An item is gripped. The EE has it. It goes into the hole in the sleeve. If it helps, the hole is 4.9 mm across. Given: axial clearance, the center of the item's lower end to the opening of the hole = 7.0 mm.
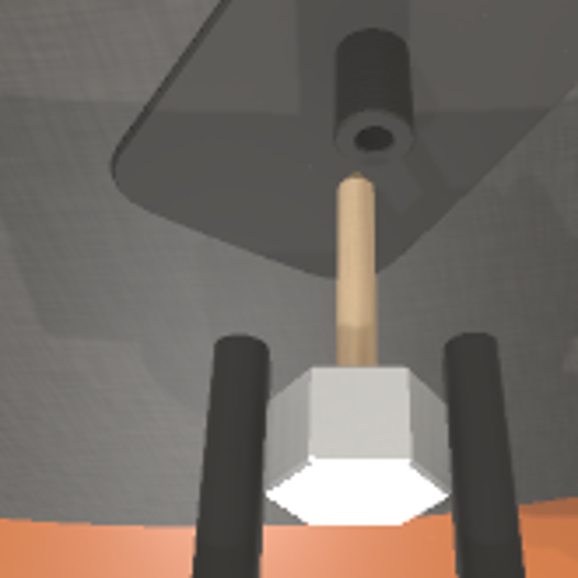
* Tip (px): (356, 174)
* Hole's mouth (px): (374, 140)
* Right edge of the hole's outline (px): (393, 140)
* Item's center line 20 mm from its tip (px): (356, 301)
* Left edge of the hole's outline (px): (356, 141)
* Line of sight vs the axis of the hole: 46.1°
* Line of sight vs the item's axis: 48.2°
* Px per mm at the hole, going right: 7.6
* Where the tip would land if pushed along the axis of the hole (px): (355, 135)
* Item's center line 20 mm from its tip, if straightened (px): (357, 301)
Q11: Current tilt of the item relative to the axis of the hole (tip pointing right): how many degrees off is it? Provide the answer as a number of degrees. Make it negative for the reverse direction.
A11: 0.2
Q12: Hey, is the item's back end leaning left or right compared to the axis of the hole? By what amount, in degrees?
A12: 0.2° left
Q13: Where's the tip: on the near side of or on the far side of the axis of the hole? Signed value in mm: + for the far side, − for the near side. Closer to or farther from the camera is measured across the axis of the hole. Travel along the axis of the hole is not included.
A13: -1.1
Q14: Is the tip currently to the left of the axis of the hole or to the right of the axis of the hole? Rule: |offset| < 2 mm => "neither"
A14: Left
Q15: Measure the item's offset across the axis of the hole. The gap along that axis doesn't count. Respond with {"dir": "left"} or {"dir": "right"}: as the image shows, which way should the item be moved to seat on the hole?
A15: {"dir": "right"}
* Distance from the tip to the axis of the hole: 2.7 mm
